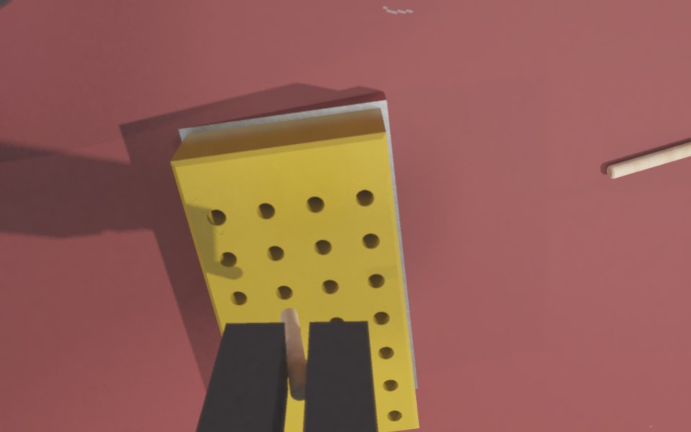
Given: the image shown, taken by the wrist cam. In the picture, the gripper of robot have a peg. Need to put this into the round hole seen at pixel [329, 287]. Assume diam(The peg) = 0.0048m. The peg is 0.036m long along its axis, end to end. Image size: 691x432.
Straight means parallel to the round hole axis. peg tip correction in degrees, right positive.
8
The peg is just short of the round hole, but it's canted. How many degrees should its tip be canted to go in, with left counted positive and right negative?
-8°
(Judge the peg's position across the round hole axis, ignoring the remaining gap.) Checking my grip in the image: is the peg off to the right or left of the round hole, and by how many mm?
Left, 11 mm
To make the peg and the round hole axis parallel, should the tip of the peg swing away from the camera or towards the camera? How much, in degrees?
Towards, 8 deg
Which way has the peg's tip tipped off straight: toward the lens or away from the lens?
Away from the lens, by 8°.
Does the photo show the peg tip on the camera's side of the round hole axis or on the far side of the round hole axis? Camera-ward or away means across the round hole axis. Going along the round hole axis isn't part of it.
Camera's side
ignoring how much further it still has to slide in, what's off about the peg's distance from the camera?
it's too close
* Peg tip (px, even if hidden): (288, 314)
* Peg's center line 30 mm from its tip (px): (298, 377)
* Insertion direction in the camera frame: [-0.02, -0.47, 0.88]
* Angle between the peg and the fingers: 9 deg
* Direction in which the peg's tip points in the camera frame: [-0.16, -0.34, 0.92]
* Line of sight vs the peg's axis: 29 deg
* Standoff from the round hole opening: 17 mm
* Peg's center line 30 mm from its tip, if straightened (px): (280, 392)
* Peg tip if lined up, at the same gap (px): (329, 321)
